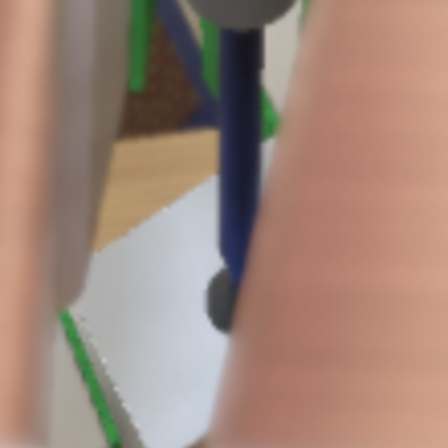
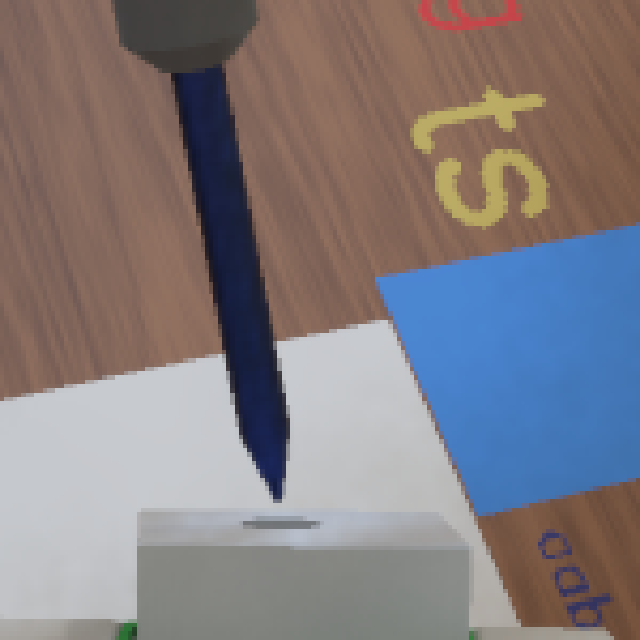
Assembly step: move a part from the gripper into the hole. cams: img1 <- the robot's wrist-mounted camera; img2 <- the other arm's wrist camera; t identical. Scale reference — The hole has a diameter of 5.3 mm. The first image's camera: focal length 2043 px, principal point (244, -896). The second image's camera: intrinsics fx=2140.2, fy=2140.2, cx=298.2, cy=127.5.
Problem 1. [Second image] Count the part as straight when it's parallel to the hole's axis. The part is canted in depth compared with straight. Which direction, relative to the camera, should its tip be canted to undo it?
Toward the camera
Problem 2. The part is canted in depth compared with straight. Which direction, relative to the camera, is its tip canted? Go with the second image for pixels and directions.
Away from the camera
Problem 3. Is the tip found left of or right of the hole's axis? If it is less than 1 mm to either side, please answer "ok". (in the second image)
ok
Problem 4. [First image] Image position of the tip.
(239, 291)
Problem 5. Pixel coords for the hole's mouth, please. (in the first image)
(238, 300)
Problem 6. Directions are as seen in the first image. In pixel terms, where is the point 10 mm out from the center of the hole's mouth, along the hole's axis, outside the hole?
(237, 257)
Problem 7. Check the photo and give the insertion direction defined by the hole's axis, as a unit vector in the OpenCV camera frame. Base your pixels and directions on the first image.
[0.01, 0.73, 0.69]
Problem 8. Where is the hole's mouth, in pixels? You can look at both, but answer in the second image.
(281, 523)
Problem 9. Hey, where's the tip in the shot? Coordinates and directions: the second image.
(278, 501)
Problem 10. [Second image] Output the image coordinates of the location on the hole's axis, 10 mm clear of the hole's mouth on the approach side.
(282, 370)
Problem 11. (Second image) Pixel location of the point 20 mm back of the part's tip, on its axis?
(224, 214)
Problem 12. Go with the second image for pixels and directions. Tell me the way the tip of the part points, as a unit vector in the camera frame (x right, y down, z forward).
[0.17, 0.95, 0.27]
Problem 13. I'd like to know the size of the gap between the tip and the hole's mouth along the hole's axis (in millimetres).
1
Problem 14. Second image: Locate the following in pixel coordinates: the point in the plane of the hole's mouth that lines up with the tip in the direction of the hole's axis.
(278, 524)
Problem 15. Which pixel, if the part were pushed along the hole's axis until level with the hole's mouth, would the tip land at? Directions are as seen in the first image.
(239, 297)
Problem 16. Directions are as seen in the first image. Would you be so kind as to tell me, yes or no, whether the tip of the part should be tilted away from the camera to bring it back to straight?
Yes
